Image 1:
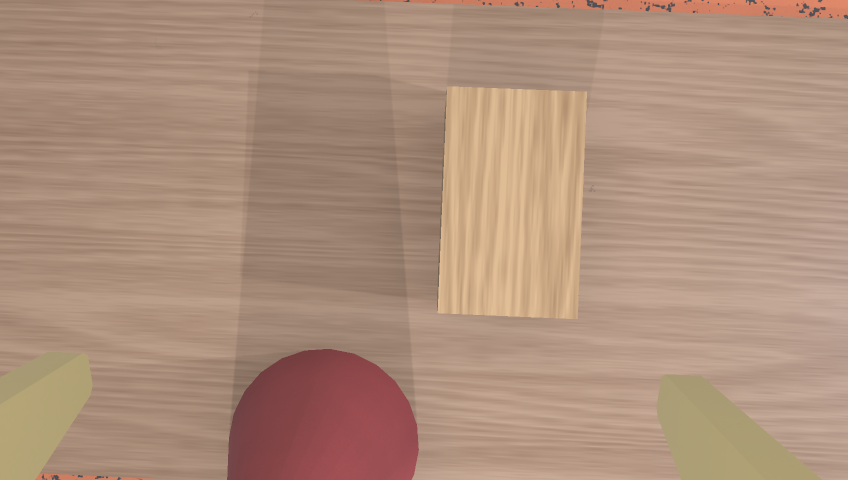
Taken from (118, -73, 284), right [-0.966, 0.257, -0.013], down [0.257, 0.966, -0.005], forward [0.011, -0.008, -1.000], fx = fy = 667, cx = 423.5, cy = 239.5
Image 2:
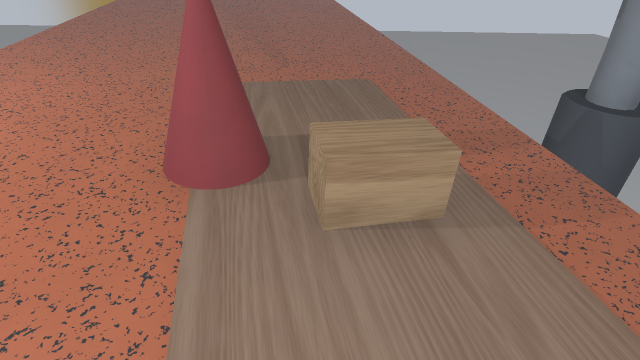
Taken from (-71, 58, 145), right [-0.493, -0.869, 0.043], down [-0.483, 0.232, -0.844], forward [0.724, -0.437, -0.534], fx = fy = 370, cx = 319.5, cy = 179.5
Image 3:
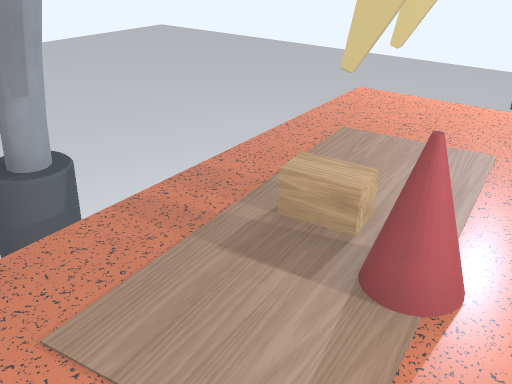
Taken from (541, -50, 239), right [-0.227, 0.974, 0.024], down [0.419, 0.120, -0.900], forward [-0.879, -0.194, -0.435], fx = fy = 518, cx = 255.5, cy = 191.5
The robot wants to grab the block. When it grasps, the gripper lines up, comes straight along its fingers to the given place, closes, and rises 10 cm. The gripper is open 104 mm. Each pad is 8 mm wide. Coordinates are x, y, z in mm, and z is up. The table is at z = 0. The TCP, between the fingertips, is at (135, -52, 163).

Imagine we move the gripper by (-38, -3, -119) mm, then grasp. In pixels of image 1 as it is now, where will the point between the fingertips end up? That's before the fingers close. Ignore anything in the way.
(503, 278)

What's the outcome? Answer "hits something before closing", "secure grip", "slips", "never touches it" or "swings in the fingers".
secure grip

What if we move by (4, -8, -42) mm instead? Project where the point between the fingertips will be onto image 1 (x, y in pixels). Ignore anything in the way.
(364, 318)

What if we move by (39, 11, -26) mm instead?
(225, 449)

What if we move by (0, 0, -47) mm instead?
(389, 341)

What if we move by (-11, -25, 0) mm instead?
(397, 230)

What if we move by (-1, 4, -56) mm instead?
(397, 351)

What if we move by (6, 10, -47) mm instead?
(378, 386)
